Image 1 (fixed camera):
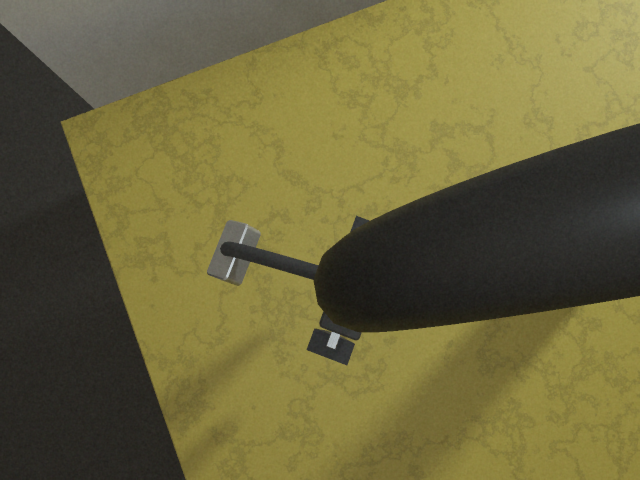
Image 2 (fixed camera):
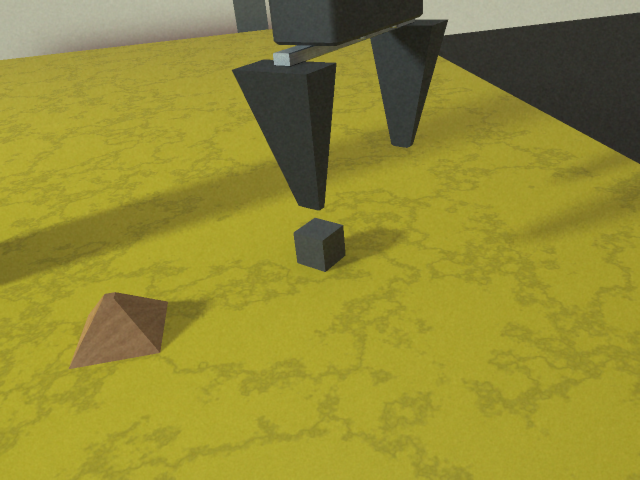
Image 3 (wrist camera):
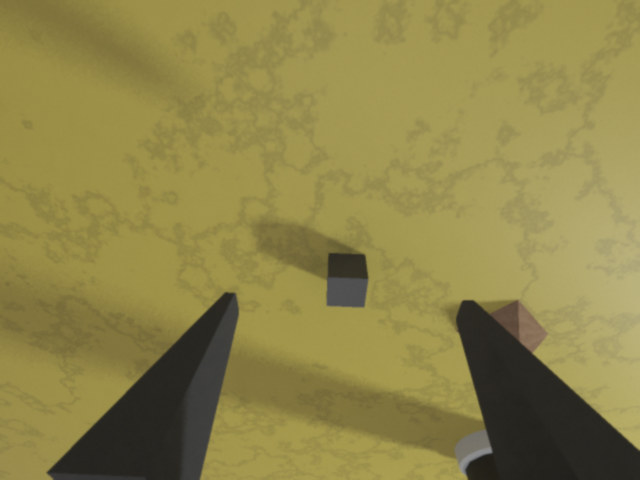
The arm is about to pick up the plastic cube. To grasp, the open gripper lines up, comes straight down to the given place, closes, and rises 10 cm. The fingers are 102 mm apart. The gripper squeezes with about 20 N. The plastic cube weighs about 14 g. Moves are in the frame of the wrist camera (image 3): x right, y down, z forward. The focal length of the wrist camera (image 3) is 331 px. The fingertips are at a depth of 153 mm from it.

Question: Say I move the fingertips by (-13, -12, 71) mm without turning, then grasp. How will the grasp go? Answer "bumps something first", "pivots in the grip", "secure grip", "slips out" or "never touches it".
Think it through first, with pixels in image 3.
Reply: Open fingertips: (244, 264) and (395, 268)
Their height above the table: 7 mm
Way in: clear.
The fingers overlap it by 18 mm from their tips.
Width at the pads: 24 mm
Once gripped, the pads press on it head-on.
Weight: about 14 g
Center of mass: (346, 279), 8 mm horizontally from the middle of where it's gripped
The pads can hold that.
Answer: secure grip
